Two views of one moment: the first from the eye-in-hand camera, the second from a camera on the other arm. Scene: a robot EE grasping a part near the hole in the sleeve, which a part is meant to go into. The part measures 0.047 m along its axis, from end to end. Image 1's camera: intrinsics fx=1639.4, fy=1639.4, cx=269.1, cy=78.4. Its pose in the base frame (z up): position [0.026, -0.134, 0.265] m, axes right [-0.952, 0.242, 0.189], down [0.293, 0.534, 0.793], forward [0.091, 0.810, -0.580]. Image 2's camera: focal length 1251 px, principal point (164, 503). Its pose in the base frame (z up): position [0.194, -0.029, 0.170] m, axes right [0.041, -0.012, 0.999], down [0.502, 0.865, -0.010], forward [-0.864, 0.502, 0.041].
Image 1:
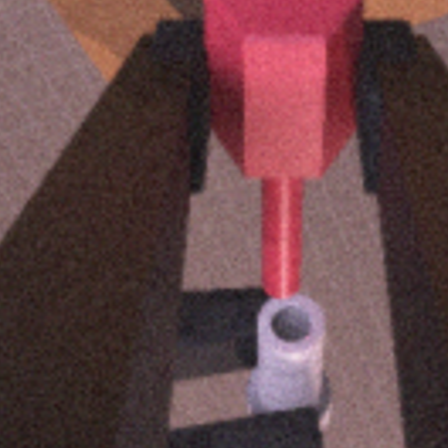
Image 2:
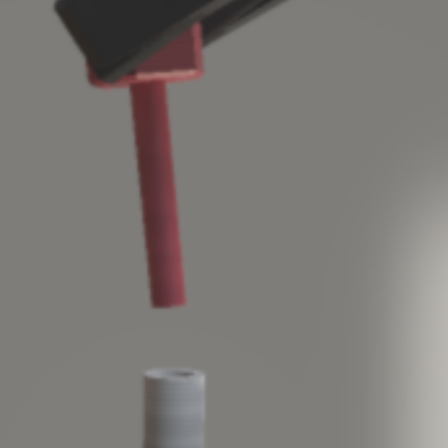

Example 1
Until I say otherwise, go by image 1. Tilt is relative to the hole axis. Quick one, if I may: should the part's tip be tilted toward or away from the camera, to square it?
Away
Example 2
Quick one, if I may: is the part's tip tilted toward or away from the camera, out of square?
Toward
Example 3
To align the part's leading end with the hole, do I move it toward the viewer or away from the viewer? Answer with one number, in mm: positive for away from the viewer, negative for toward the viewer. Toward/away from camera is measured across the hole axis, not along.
-0.6
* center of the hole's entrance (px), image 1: (291, 322)
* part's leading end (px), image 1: (281, 282)
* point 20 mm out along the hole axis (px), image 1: (294, 235)
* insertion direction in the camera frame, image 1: [0.00, 0.58, 0.81]
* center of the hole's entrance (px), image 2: (174, 373)
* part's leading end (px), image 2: (168, 305)
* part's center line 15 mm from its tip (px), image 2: (156, 180)
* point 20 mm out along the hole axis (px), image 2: (176, 211)
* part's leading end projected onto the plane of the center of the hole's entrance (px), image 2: (168, 375)
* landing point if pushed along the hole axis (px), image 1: (280, 318)
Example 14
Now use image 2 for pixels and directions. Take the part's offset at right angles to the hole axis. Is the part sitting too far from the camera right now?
No
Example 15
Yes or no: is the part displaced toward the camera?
Yes
